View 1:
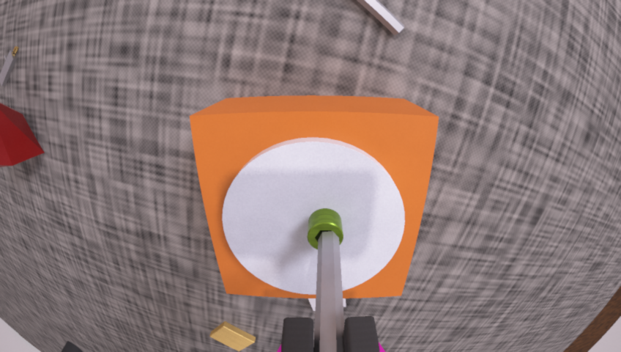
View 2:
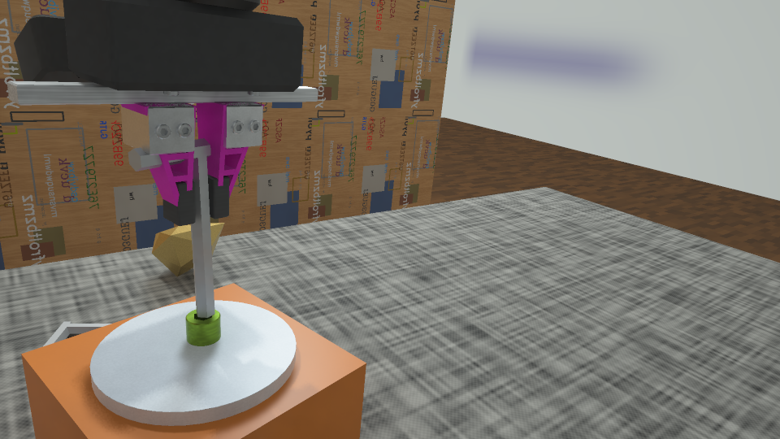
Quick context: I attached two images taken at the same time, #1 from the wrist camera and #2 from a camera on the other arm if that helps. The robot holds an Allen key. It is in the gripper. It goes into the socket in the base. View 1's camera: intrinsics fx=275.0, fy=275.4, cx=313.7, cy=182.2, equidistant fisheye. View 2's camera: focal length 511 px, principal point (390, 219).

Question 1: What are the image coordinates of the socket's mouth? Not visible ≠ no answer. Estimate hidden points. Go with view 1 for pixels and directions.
(325, 237)
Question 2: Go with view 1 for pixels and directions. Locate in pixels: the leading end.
(328, 238)
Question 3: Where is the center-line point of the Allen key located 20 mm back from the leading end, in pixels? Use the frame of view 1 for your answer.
(329, 272)
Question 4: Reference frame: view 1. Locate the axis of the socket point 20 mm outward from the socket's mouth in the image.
(326, 272)
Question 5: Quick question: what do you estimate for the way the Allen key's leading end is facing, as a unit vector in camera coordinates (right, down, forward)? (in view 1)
[0.04, -0.41, 0.91]
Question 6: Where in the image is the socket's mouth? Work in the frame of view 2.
(203, 315)
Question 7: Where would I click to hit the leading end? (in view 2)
(205, 314)
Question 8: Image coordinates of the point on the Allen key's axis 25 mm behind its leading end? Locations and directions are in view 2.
(202, 263)
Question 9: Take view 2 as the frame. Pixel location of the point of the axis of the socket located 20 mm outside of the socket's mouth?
(201, 274)
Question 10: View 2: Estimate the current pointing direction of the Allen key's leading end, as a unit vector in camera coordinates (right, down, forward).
[-0.07, 0.94, 0.33]
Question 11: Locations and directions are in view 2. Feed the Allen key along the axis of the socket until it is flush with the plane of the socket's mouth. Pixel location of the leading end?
(205, 314)
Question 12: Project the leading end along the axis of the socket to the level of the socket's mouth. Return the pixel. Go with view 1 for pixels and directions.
(328, 237)
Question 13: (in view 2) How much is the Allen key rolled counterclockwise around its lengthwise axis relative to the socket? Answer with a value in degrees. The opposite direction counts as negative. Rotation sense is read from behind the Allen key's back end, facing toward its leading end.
7.7
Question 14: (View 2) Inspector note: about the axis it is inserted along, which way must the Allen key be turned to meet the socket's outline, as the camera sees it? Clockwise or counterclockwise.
clockwise
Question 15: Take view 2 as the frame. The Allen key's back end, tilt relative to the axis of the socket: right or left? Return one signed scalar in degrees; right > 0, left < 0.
-1.4
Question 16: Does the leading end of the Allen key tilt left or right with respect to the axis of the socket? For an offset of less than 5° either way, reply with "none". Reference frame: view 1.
none
